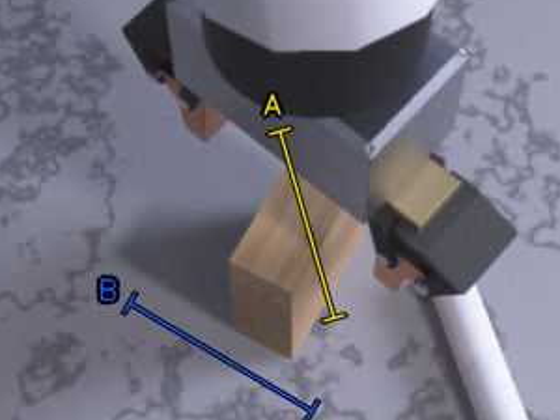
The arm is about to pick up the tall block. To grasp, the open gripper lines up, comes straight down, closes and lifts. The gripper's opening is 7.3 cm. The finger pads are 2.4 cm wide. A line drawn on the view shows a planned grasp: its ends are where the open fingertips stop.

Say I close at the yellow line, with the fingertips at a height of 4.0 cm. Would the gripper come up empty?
No.
